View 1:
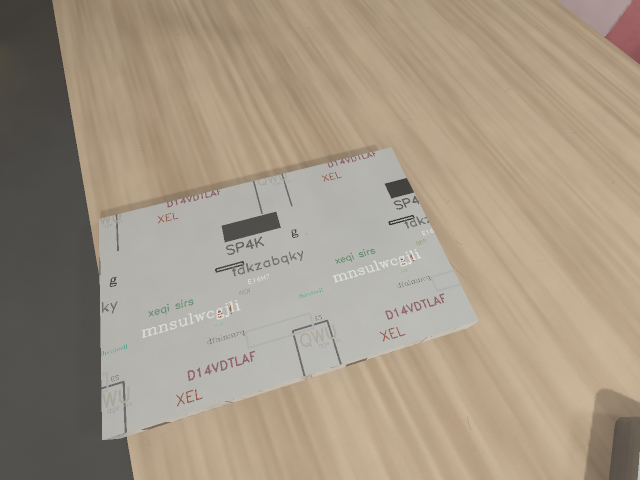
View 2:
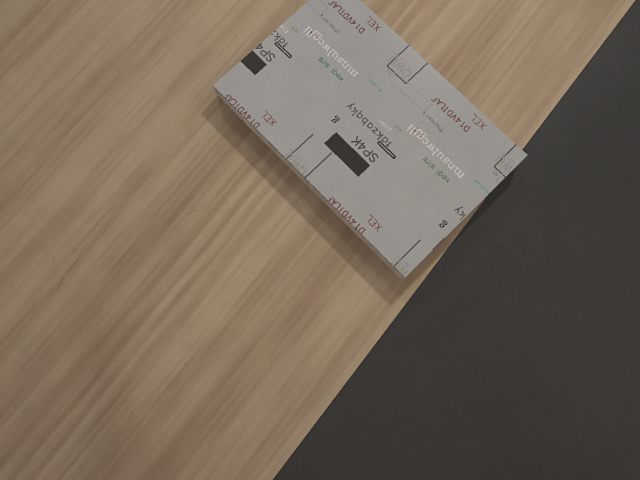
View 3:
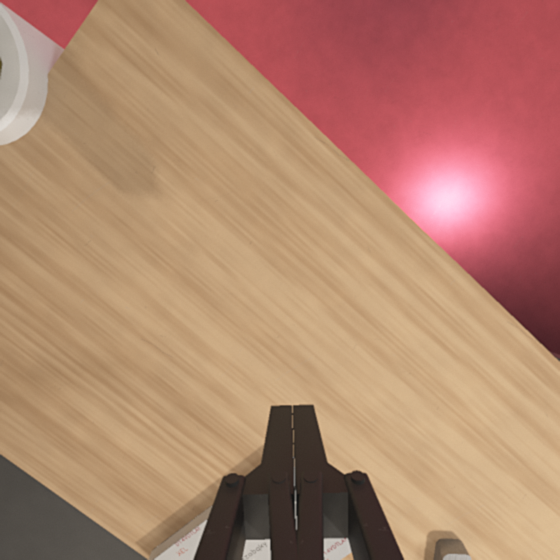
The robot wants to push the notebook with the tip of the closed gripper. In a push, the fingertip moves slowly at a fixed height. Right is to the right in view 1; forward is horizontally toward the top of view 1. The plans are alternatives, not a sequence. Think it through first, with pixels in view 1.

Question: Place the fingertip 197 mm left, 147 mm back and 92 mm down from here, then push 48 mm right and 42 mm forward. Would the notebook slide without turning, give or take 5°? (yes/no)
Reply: Center of mass: (275, 271)
Path: (61, 271) to (179, 196)
Looking along the push, its line passes 66 mm left of the center of mass.
Pushing on the left turns it clockwise.
Answer: no

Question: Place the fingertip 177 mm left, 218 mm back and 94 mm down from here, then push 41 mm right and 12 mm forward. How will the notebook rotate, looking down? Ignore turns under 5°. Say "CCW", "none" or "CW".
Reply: Center of mass: (275, 271)
Path: (55, 446) to (168, 411)
Looking along the push, its line passes 44 mm right of the center of mass.
Pushing on the right turns it counterclockwise.
Answer: CCW

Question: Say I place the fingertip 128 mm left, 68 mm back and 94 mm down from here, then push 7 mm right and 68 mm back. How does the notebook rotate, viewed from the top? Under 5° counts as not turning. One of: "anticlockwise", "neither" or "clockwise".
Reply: Center of mass: (275, 271)
Path: (229, 142) to (227, 251)
Looking along the push, its line passes 23 mm right of the center of mass.
Pushing on the right turns it counterclockwise.
Answer: anticlockwise

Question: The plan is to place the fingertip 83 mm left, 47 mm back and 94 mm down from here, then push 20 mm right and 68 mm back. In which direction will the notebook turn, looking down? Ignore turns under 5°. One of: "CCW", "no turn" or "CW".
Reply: Center of mass: (275, 271)
Path: (309, 113) to (347, 210)
Looking along the push, its line passes 42 mm left of the center of mass.
Pushing on the left turns it clockwise.
Answer: CW
